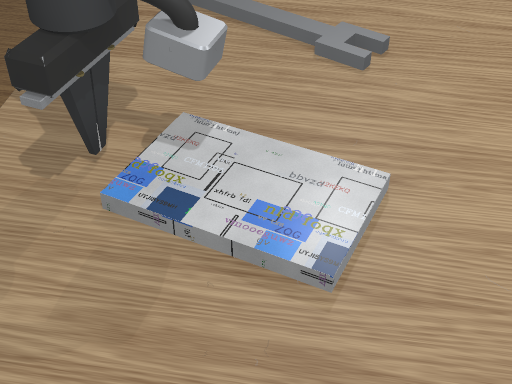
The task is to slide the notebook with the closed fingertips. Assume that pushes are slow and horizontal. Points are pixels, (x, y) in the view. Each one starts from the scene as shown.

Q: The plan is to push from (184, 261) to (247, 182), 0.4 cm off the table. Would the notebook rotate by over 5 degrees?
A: Yes.

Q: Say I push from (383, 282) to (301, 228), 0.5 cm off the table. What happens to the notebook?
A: It slides along with almost no turn.

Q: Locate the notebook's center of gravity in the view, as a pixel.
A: (247, 190)
